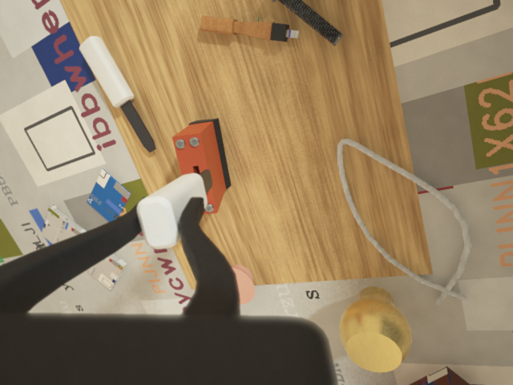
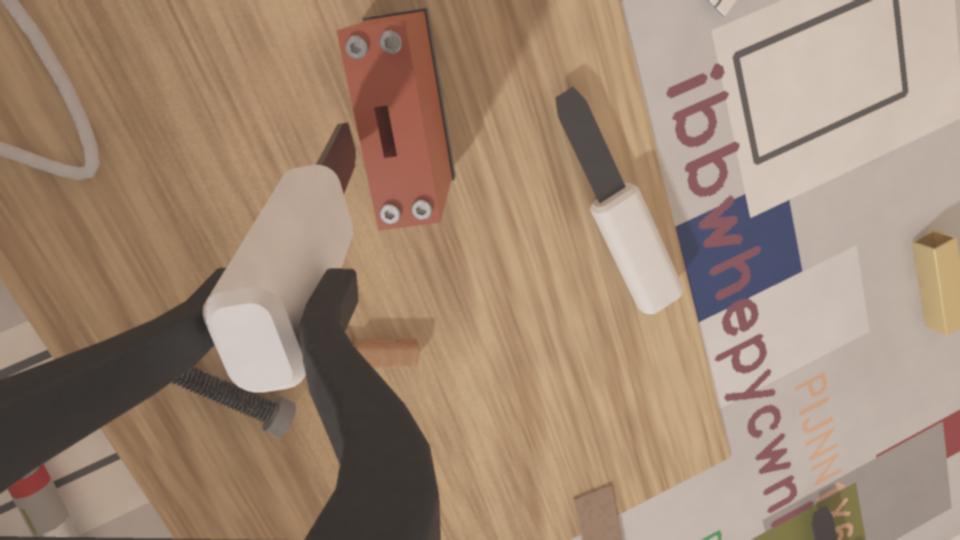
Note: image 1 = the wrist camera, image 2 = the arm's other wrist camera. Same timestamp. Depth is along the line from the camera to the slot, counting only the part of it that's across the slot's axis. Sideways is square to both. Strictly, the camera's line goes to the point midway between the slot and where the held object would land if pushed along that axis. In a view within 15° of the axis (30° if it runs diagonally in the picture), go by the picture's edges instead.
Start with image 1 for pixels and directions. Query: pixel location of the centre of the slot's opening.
(197,176)
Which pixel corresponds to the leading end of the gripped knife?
(210,176)
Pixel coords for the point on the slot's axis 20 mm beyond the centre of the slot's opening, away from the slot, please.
(191,185)
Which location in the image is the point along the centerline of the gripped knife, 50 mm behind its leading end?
(194,191)
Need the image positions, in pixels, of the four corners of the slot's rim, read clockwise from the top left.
(192,166), (198,165), (202,185), (197,186)
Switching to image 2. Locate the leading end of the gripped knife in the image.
(350,136)
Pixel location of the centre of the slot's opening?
(385,132)
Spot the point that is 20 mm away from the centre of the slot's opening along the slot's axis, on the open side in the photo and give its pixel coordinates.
(375,145)
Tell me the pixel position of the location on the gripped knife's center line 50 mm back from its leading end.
(319,203)
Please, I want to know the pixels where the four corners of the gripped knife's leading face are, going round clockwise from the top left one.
(345,122), (348,122), (355,149), (353,149)
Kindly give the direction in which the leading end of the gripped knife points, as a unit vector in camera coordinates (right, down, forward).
[0.00, -0.49, 0.87]
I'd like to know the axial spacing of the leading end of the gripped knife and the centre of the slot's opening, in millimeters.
2.9 mm
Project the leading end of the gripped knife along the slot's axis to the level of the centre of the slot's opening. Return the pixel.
(352,134)
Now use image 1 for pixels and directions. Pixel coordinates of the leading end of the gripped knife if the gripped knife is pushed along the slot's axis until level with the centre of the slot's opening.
(211,175)
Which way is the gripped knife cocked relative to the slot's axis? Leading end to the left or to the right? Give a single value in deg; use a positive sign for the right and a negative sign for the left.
5
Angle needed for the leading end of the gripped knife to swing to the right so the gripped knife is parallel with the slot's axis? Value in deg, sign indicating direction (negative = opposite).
-5
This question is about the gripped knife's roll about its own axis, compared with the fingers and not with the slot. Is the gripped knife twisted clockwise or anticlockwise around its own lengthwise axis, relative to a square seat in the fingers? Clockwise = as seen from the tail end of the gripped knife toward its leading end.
anticlockwise
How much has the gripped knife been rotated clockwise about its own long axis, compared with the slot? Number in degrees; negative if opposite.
-2
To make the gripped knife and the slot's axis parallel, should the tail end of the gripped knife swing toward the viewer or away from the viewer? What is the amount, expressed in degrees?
away, 6 deg
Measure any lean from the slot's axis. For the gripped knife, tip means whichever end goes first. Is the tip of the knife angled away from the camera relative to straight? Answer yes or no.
yes
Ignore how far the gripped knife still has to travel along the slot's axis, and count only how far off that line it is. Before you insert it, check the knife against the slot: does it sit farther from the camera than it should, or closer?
Closer
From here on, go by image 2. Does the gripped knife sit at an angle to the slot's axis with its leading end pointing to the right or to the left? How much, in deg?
left, 2 deg
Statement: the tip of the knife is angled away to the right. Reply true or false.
false
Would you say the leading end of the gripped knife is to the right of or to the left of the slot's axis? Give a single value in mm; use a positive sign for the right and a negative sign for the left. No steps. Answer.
-10.4
